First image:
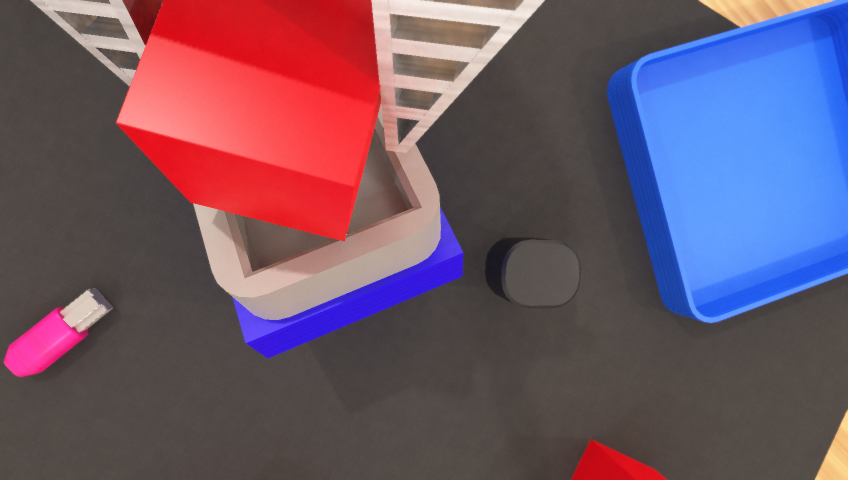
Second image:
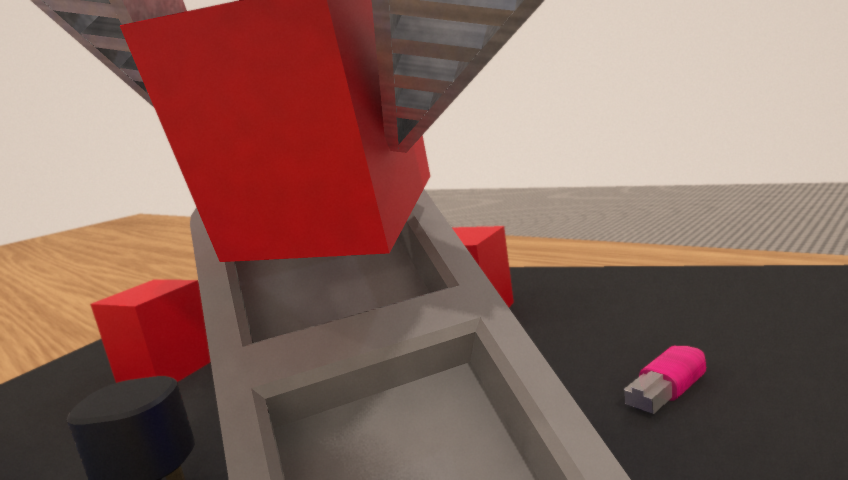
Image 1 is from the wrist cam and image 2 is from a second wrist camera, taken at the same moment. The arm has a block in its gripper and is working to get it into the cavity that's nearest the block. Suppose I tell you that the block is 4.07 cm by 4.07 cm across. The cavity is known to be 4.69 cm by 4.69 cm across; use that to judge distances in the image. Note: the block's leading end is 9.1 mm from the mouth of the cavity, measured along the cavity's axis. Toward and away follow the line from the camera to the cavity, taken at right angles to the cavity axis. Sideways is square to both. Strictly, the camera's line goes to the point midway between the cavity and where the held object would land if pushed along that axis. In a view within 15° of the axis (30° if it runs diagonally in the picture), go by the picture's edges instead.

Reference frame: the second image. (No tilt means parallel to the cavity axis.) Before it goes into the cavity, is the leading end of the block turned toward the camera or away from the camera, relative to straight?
toward
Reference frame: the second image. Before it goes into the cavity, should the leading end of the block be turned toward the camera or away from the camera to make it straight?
away
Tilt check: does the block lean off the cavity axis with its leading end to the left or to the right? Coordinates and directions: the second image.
right
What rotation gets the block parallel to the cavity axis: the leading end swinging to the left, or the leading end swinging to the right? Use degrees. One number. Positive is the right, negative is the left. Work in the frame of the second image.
-10
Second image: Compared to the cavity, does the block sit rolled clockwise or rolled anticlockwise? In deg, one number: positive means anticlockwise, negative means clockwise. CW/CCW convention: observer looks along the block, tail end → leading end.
-35
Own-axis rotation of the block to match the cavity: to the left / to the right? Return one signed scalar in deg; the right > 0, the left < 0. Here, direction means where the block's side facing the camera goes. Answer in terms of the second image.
35
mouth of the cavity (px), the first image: x=306, y=169
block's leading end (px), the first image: x=290, y=152
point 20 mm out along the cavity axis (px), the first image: x=286, y=126
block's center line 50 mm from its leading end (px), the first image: x=271, y=54
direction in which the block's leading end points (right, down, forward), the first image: [-0.18, 0.19, 0.96]
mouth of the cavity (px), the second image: x=328, y=244
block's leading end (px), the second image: x=334, y=215
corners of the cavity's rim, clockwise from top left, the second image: x=221, y=210, x=383, y=178, x=448, y=282, x=250, y=337
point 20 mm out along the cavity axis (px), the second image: x=321, y=179
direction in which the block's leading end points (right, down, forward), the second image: [0.18, 0.87, 0.46]
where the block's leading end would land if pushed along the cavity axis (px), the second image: x=336, y=243
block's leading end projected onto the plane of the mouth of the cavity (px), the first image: x=299, y=170
